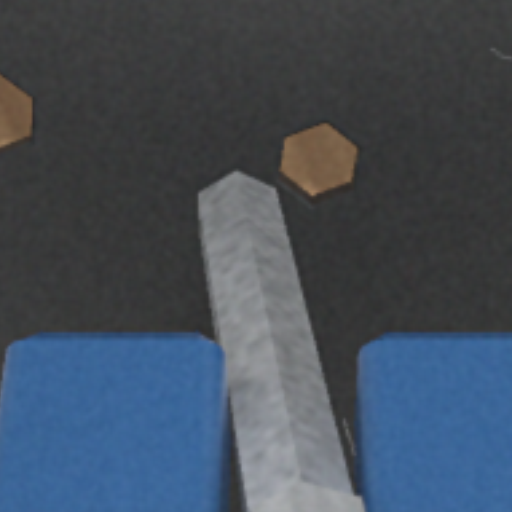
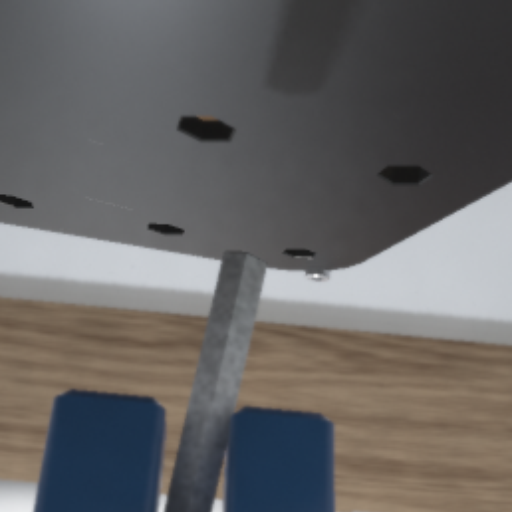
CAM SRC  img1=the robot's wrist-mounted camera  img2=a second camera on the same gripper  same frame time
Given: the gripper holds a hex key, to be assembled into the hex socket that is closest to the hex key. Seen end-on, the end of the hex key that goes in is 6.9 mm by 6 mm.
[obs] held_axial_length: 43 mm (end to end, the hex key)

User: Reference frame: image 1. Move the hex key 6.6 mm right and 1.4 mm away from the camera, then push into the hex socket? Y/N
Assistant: No. Swing the hex key's tail end 9 deg left and 8 deg towards the camera, pivoting on its tip. Twist it 9 deg clockwise, as seen from its tail end. Then make that move, and push it straight in.
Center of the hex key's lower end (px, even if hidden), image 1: x=236, y=208
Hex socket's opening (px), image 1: x=318, y=165
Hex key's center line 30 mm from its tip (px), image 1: x=286, y=455
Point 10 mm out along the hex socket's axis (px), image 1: x=320, y=205
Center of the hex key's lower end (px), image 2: x=245, y=260
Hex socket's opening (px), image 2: x=206, y=129
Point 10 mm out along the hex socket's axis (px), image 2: x=199, y=208
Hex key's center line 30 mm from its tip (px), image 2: x=196, y=475
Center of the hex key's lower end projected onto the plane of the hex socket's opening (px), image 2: x=255, y=143
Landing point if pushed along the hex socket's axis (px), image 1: x=244, y=145
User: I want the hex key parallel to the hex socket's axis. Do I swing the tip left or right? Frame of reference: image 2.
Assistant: Left
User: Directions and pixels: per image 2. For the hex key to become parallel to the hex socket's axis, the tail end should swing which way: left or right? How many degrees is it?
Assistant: Right, 8 deg
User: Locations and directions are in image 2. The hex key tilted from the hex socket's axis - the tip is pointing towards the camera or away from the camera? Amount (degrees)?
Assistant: Away, 9 deg
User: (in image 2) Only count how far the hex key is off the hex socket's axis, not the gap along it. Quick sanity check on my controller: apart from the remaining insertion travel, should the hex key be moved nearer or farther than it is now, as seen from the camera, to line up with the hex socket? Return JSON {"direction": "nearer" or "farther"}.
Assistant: {"direction": "nearer"}
